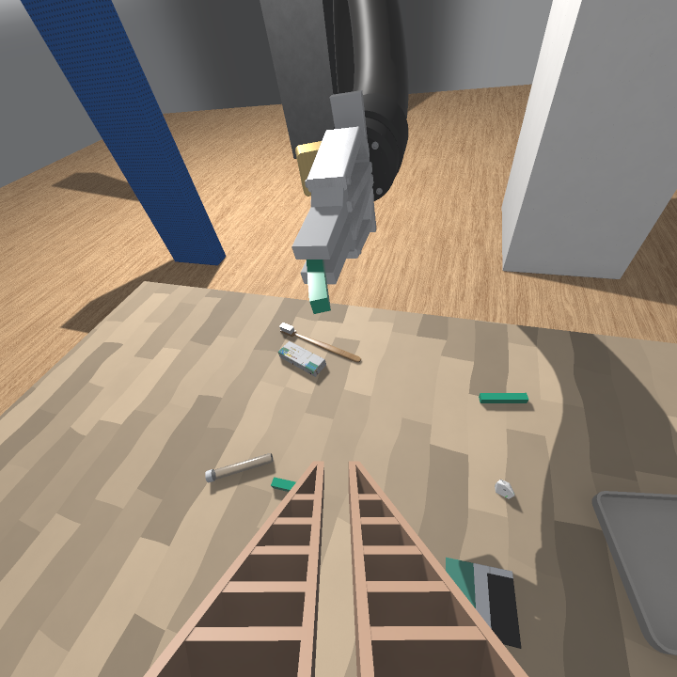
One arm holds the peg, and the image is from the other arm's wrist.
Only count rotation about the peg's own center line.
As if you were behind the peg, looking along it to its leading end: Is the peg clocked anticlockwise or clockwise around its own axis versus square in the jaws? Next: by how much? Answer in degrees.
0°
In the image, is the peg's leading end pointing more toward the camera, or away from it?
Toward
